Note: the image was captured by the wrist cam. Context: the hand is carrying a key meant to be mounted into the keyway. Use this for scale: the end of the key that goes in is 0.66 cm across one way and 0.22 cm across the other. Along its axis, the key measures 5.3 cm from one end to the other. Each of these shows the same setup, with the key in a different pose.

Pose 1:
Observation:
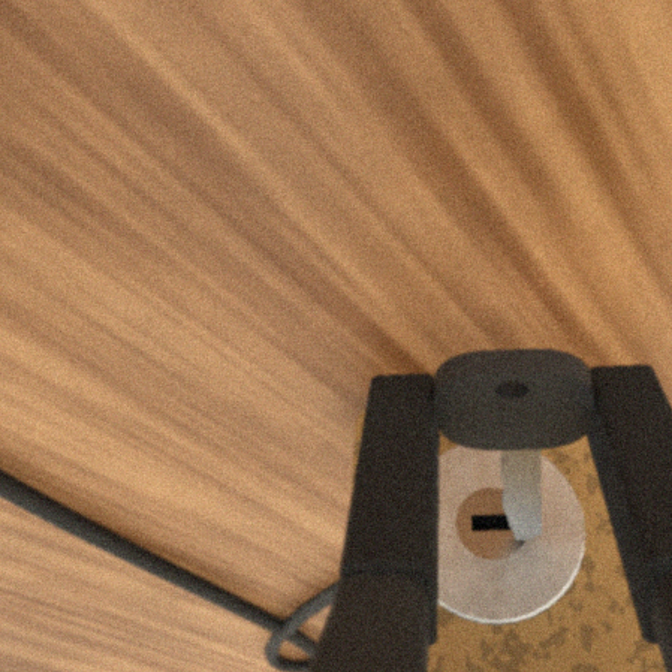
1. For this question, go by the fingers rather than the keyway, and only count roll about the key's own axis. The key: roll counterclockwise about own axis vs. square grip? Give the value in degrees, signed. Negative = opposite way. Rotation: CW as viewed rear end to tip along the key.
-2

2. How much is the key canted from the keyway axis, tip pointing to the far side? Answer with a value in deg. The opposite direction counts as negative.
0

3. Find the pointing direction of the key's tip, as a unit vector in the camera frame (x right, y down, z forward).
[0.13, 0.67, 0.73]

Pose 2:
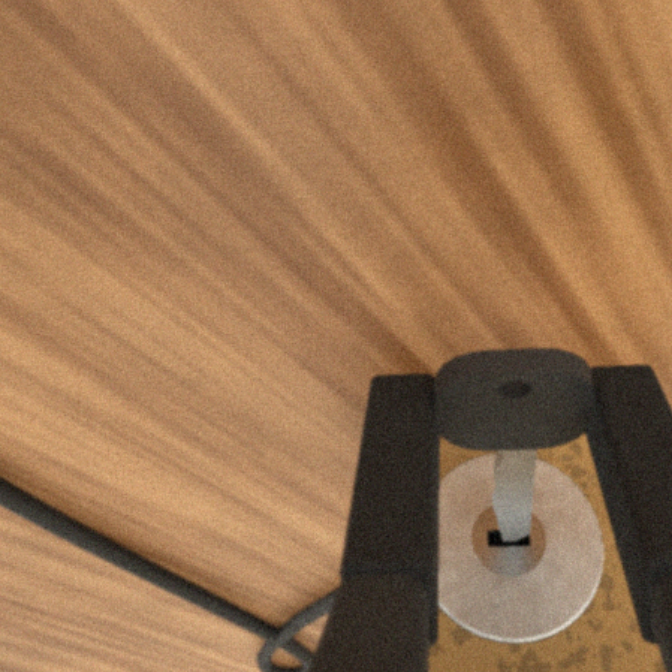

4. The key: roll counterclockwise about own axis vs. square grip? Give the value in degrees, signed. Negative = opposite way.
0

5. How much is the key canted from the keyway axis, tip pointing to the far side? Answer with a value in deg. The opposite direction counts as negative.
0

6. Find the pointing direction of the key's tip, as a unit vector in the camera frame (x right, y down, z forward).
[0.08, 0.68, 0.73]

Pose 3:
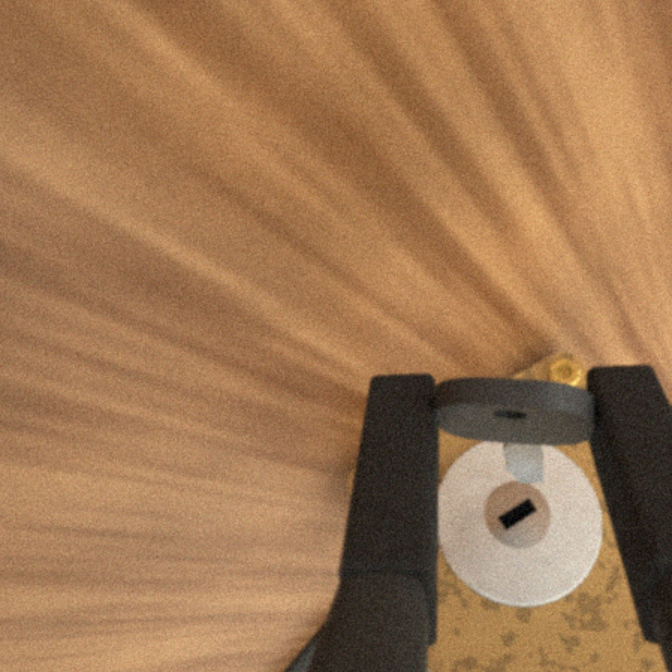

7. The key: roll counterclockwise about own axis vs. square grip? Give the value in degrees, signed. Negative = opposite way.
-7

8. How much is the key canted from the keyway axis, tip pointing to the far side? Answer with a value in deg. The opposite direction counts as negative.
12

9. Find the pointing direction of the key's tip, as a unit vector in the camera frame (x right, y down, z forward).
[0.17, 0.47, 0.87]

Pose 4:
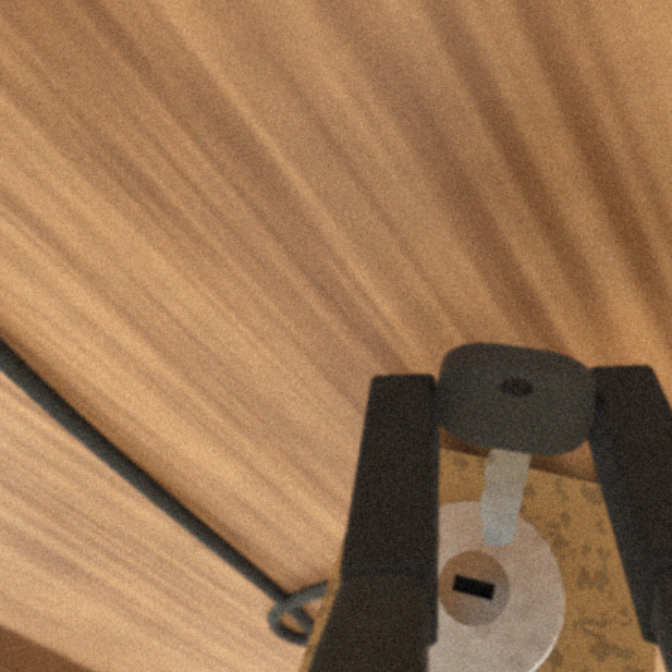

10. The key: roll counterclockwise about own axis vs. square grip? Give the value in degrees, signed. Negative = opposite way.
-10

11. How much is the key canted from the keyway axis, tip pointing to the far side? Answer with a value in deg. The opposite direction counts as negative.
-1

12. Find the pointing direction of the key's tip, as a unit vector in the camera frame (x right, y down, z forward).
[0.02, 0.69, 0.72]

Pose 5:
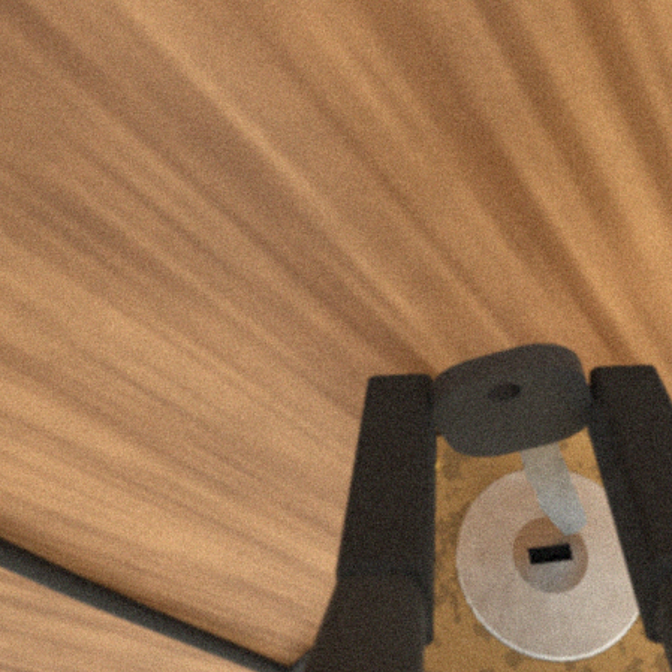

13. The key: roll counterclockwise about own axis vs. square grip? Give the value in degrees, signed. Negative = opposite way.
6

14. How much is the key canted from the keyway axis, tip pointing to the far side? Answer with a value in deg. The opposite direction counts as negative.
5

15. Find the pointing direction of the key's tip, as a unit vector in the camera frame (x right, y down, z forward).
[0.31, 0.64, 0.70]

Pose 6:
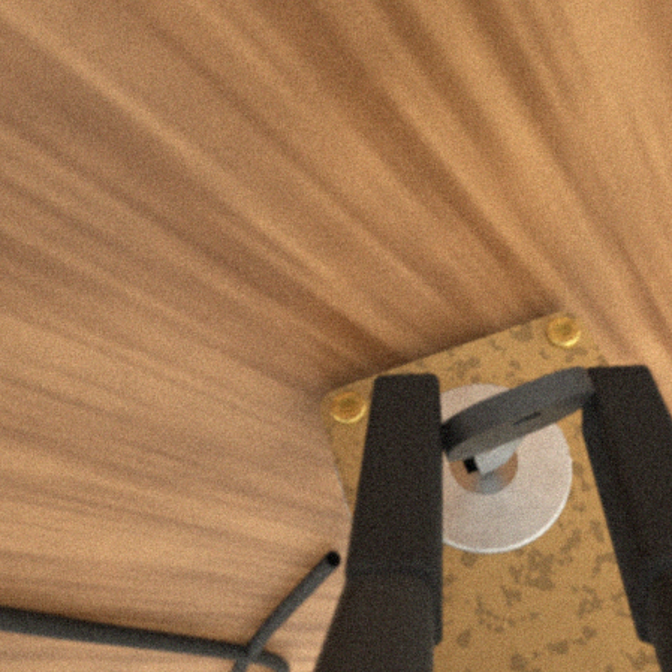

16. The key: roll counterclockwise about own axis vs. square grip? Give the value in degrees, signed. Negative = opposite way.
20

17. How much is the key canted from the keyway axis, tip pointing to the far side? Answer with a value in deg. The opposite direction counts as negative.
14

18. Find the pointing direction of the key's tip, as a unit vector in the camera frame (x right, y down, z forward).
[0.00, 0.43, 0.90]
